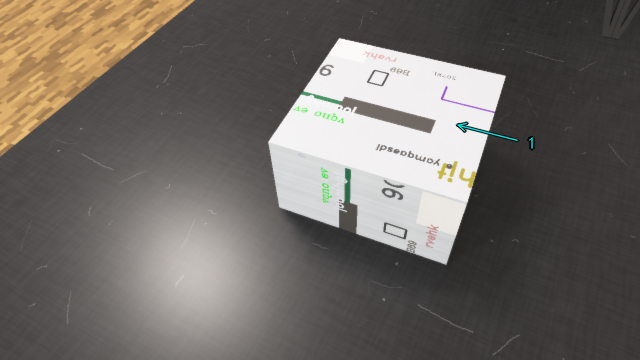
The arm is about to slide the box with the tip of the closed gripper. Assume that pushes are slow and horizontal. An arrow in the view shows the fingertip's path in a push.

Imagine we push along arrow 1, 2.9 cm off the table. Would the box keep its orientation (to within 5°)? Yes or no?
No
